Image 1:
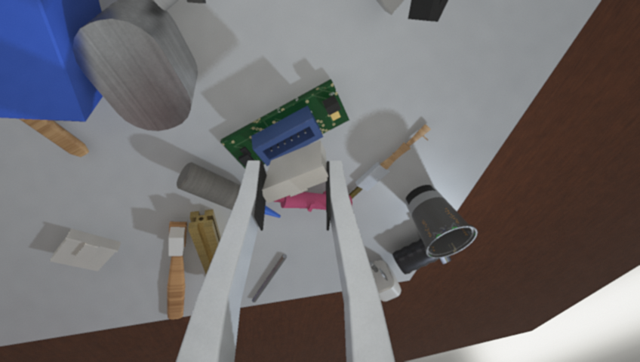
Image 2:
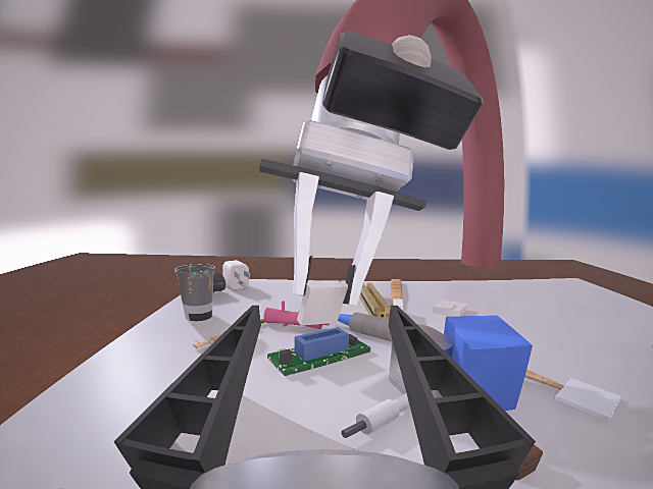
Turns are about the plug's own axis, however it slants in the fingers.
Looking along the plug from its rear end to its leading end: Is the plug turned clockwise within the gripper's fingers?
no
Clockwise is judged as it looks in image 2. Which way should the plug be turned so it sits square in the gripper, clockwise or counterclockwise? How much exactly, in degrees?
24 degrees clockwise
